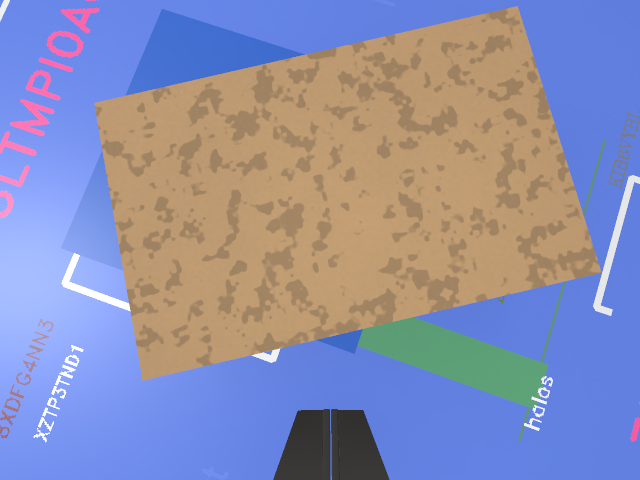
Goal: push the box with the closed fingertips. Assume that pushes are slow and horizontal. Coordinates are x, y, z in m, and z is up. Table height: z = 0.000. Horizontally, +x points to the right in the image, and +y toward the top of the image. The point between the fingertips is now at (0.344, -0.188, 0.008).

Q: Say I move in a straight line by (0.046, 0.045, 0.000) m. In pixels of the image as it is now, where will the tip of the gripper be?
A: (540, 201)

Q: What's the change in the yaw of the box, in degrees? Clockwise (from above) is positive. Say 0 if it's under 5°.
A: -19

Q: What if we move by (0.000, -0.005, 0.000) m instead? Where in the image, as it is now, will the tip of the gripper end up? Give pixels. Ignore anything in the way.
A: (330, 444)

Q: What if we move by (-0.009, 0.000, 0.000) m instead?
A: (287, 417)
